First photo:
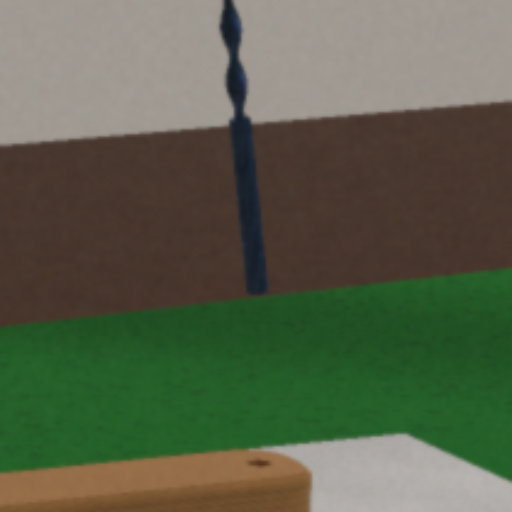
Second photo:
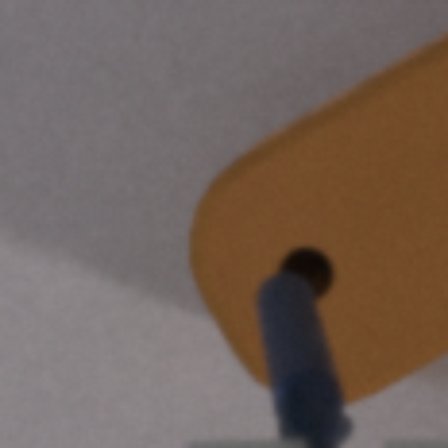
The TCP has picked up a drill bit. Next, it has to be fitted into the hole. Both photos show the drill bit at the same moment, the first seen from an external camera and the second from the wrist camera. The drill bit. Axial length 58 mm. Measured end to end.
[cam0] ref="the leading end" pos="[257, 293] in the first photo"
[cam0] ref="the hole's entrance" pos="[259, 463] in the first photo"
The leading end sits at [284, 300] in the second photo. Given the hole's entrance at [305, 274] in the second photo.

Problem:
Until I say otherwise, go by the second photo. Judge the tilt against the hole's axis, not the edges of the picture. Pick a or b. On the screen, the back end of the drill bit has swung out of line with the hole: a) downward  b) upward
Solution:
a
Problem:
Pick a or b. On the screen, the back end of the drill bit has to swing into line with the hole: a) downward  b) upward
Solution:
b
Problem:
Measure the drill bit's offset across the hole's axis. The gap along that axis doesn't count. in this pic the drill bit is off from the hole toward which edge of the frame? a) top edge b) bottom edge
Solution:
a
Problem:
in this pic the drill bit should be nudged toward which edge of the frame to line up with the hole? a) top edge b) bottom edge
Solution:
b
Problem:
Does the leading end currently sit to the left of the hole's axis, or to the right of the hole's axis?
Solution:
right
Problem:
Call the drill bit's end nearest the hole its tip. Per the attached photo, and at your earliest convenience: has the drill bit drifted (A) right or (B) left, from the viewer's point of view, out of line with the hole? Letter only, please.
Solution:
A
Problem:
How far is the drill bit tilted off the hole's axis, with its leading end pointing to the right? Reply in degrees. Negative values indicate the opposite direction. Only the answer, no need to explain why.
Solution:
-7.6
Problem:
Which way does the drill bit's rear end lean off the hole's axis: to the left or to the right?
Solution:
right
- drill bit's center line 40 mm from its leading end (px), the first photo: [230, 23]
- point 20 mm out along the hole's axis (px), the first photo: [263, 332]
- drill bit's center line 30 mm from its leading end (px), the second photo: [314, 424]
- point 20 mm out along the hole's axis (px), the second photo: [278, 322]
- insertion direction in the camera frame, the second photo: [0.00, -0.02, 1.00]
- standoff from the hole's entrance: 26.3 mm
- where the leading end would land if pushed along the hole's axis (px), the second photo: [319, 241]
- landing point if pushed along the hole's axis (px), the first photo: [252, 466]
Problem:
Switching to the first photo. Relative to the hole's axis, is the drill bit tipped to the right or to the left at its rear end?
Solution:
left
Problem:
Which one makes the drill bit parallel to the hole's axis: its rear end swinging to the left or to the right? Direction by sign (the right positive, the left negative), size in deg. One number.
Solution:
7.5
